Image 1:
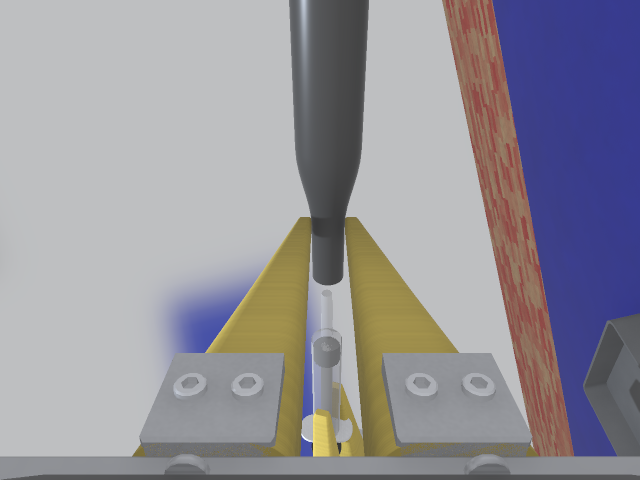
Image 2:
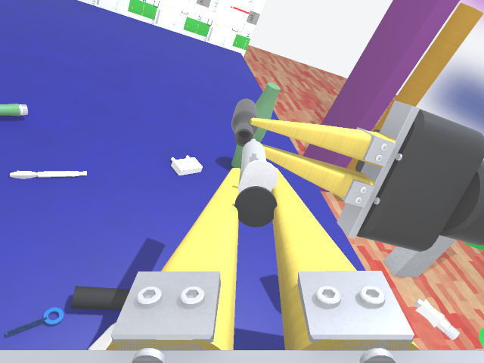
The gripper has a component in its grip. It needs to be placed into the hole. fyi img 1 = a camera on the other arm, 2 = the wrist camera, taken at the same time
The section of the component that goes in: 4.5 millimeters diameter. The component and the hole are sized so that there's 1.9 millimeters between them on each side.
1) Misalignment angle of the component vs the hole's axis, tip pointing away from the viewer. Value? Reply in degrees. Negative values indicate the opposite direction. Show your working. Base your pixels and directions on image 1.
Tip at (326, 293)
50 mm back along its center line: (326, 383)
If it were straight, that would be at (326, 383)
The difference has a component of 0.0 px away from the viewer
At about 2.05 px/mm, that's 0.0 / 2.05 = 0.0 mm
Its rear end leans asin(0.0 / 50) = 0° that way
Answer: 0
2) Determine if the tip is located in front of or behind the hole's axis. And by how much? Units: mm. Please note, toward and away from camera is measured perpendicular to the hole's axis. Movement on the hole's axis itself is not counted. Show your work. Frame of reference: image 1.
Image 1: tip at (326, 293), hole at (327, 275)
Image 2: tip at (253, 141), hole at (243, 137)
Let g be the gap along the axis, d the offset away from image 1's camera, and s the offset to the right in image 1
s ≈ -0.3 mm
In image 1 it looks 6.3 mm out along the axis: 0.76 g - 0.65 d = 6.3
In image 2 it looks 5.6 mm across the axis (right is positive): -0.97 d - 0.25 s = 5.6
Solving: g = 3.4 mm, d = -5.7 mm
Answer: In front, 5.7 mm
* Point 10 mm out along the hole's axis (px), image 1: (327, 295)
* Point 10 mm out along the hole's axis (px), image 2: (243, 141)
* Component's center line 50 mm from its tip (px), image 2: (254, 166)
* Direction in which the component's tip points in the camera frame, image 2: [0.01, -0.31, 0.95]
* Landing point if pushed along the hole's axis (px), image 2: (253, 140)
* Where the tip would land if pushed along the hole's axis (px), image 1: (326, 285)
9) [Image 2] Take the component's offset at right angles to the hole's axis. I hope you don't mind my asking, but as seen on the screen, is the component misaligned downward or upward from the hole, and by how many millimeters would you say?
Downward, 1.5 mm
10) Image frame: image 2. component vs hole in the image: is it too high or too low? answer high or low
low
